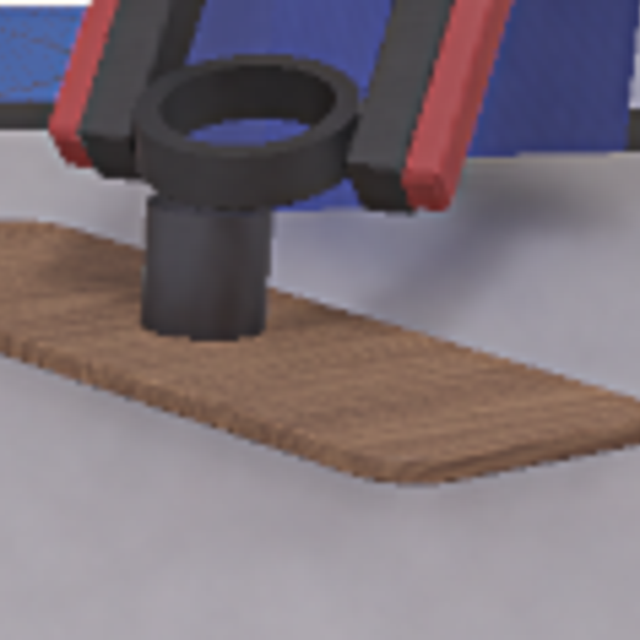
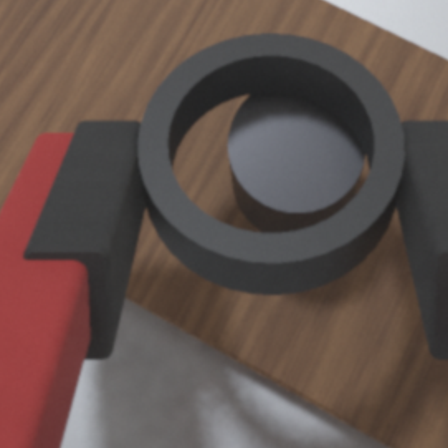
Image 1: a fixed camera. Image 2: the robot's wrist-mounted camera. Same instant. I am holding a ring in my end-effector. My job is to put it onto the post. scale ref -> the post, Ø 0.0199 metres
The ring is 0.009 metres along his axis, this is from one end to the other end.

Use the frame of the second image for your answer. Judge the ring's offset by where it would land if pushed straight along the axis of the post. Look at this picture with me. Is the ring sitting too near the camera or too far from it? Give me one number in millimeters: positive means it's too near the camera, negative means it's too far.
+6.4 mm

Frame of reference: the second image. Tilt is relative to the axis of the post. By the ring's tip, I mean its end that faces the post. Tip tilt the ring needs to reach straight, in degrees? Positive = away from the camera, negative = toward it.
+16°

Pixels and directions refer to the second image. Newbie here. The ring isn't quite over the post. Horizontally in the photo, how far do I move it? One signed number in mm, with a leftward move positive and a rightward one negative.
-3.5 mm

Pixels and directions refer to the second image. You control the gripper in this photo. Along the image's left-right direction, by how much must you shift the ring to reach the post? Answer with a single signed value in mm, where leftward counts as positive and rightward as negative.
-3.5 mm

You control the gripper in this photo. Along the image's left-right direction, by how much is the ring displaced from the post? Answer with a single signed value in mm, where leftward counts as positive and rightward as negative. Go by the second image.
+3.5 mm
